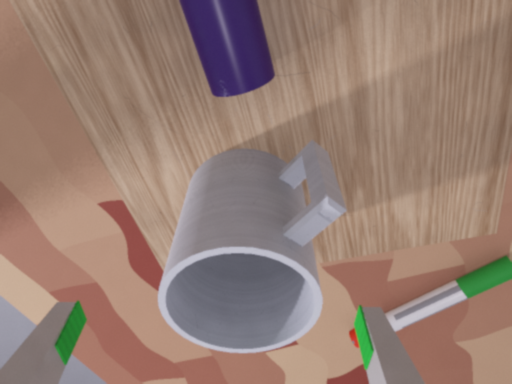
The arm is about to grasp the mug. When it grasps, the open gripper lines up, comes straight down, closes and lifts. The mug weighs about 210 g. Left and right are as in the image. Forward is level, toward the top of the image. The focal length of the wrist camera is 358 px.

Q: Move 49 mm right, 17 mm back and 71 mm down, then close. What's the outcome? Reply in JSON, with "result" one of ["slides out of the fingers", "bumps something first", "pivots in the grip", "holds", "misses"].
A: {"result": "bumps something first"}
